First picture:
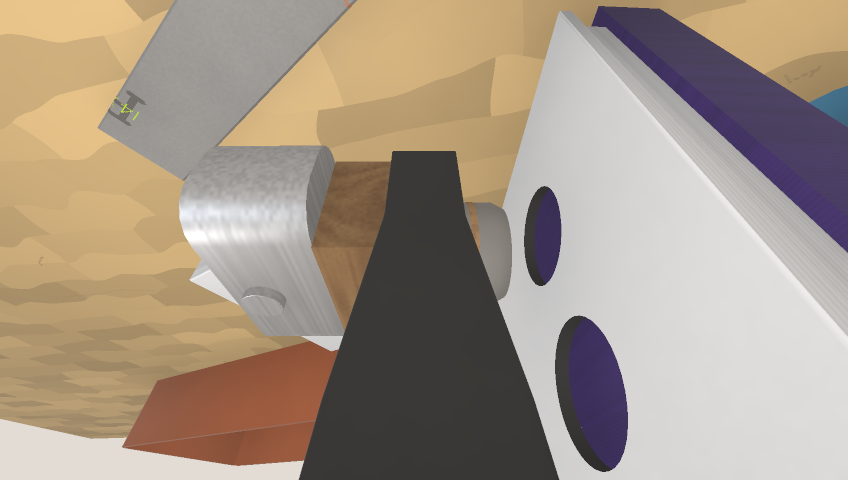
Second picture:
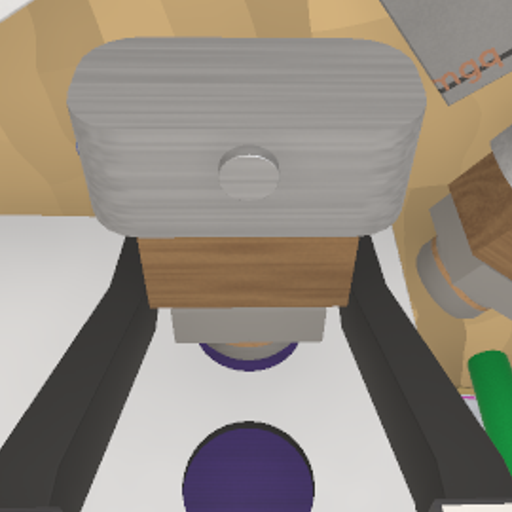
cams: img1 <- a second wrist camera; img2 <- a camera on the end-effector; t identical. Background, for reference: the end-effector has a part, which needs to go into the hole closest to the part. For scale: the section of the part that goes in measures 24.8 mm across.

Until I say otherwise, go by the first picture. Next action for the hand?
Tilt the part's back end 2.2° up in the image, pivoting on its tip. Shift the part 4.5 mm up in the image and 3.6 mm farther from the camera. Then push it straight in.
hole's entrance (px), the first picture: (539, 236)
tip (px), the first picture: (500, 252)
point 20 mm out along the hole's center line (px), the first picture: (462, 233)
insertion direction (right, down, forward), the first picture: [1.00, 0.03, 0.02]
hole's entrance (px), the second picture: (248, 323)
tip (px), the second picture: (249, 315)
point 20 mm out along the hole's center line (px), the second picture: (251, 268)
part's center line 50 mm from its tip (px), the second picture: (248, 135)
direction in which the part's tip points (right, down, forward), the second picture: [-0.02, 0.73, 0.69]
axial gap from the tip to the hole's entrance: 11.1 mm
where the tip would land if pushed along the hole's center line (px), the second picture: (247, 344)
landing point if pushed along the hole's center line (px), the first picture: (544, 254)
